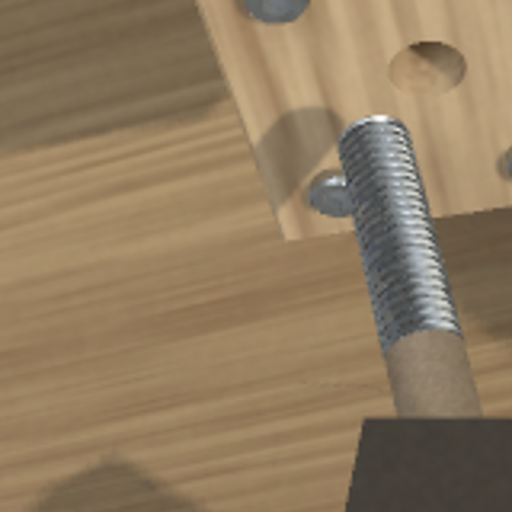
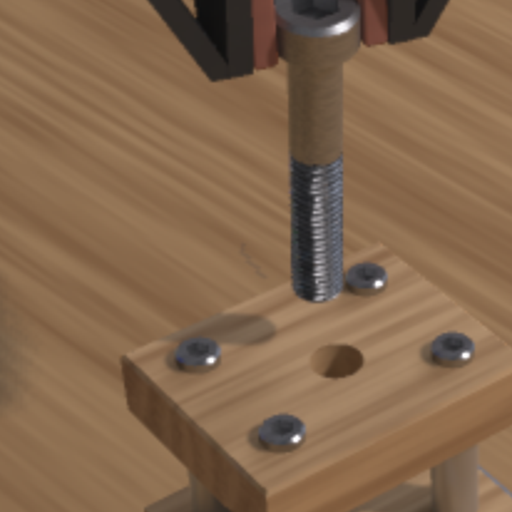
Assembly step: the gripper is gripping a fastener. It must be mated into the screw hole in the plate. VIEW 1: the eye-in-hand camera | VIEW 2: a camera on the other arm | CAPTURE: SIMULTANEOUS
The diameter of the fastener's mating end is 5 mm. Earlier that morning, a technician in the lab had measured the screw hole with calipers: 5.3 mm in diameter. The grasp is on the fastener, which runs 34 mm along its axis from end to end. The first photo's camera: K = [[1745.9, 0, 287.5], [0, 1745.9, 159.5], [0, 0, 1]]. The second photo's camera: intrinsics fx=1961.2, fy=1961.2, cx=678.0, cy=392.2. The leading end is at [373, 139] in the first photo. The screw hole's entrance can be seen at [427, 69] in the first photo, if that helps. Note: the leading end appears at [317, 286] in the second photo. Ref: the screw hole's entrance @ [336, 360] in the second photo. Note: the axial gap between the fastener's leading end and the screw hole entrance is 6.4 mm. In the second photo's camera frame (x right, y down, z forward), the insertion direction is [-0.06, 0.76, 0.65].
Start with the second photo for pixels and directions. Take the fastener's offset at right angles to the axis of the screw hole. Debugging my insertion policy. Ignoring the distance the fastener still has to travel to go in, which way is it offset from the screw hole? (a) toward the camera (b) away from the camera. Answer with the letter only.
b
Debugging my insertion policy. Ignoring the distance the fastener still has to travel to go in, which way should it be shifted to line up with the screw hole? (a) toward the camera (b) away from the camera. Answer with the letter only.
a
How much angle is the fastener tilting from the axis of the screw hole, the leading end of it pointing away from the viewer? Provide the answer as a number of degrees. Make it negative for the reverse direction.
7
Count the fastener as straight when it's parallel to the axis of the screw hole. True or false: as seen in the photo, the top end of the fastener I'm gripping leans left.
False
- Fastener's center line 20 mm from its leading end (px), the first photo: [433, 387]
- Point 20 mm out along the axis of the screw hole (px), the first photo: [448, 302]
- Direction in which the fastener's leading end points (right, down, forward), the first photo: [-0.14, -0.73, 0.67]
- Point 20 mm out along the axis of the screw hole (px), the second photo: [325, 193]
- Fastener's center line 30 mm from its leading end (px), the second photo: [315, 38]
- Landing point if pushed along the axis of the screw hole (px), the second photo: [320, 338]
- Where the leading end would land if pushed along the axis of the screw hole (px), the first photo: [369, 70]
